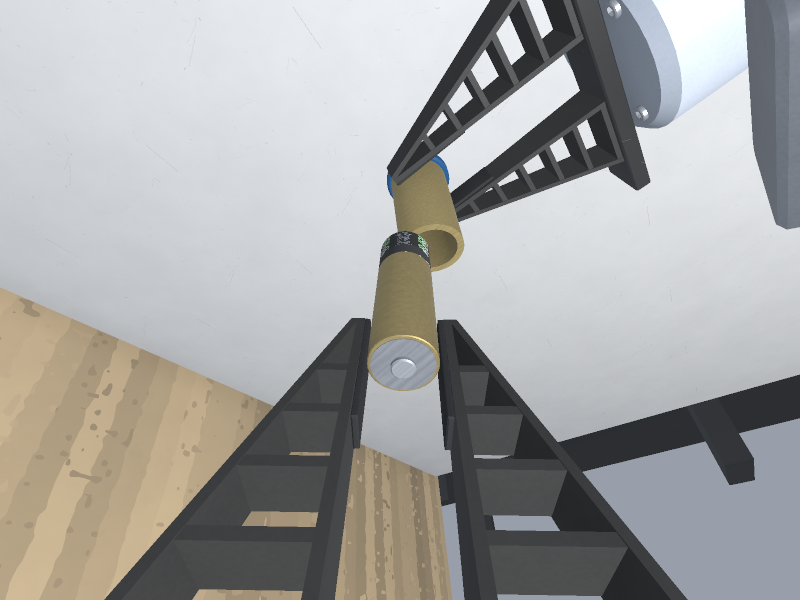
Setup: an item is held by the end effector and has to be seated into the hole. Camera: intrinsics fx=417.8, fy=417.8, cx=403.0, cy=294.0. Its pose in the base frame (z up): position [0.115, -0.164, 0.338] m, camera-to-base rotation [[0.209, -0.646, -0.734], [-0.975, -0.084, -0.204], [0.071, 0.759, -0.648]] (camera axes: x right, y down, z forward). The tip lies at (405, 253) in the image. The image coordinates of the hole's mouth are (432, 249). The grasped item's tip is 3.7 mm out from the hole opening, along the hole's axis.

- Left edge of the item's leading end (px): (381, 256)
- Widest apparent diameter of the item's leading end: 48 px
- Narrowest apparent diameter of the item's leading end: 43 px
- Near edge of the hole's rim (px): (429, 230)
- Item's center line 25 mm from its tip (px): (404, 297)
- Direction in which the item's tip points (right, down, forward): [0.01, -0.52, 0.85]
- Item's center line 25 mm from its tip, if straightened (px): (414, 319)
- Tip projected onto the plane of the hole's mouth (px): (403, 244)
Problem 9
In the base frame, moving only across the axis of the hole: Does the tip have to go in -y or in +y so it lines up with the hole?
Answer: -y
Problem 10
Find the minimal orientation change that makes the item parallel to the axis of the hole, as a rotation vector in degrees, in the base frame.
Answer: [9, -16, -1]
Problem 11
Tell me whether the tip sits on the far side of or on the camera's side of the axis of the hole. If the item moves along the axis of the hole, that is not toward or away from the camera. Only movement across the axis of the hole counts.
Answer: Camera's side
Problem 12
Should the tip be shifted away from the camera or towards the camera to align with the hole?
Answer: Away
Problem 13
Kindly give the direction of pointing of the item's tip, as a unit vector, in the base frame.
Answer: [-0.29, -0.14, -0.95]
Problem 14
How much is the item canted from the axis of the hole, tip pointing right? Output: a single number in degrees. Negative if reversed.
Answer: 3.1
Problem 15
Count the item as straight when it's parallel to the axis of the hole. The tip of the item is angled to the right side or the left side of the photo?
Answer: It is angled to the right side.
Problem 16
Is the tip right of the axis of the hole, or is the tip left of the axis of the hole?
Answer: Left
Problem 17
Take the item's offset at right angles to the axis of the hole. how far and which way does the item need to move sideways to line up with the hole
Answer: 8.3 mm right
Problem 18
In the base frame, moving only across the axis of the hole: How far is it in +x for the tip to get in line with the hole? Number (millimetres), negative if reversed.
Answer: -0.8
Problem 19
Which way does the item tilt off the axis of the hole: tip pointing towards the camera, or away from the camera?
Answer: Away
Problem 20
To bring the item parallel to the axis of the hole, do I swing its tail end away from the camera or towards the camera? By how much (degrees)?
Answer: 18.0 degrees away
